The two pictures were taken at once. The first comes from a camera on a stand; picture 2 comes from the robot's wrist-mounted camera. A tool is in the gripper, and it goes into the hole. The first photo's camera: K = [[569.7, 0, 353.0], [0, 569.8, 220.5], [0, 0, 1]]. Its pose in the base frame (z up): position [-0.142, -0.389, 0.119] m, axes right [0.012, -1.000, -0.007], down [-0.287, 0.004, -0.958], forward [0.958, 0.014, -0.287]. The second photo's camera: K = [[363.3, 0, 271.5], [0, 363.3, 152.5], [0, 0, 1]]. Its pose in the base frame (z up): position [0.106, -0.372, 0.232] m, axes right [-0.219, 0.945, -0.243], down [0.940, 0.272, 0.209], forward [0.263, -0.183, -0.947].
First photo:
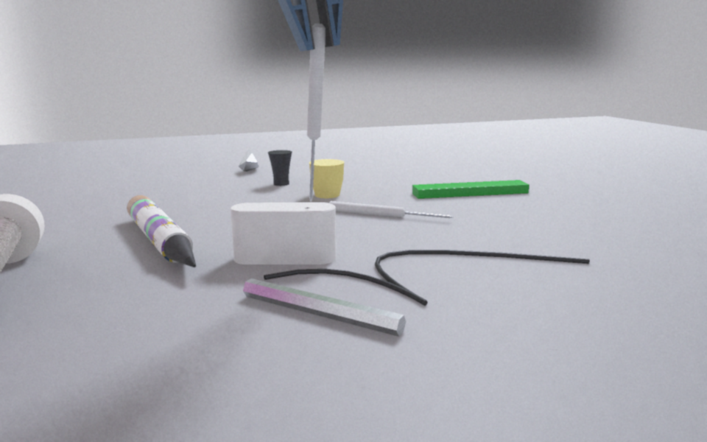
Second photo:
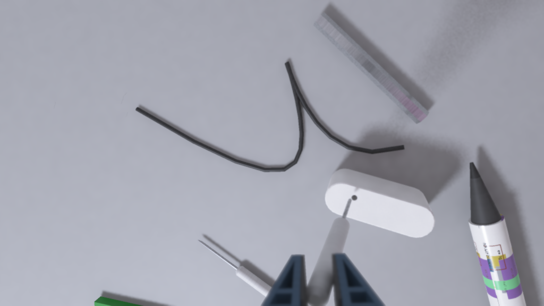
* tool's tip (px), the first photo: (310, 202)
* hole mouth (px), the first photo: (307, 207)
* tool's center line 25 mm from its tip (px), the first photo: (312, 159)
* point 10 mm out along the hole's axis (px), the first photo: (306, 191)
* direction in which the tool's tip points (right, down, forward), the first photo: [-0.06, 0.96, 0.27]
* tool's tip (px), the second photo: (350, 198)
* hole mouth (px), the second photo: (354, 197)
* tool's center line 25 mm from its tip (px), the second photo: (344, 215)
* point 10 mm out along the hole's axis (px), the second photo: (353, 203)
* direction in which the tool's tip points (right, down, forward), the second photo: [0.31, -0.21, 0.93]
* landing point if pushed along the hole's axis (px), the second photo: (350, 196)
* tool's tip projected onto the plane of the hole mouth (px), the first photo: (310, 207)

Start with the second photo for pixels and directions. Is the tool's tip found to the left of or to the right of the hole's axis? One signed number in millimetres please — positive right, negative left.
-2.1

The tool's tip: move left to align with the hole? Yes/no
no

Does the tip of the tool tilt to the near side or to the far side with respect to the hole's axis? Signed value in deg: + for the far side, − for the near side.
0
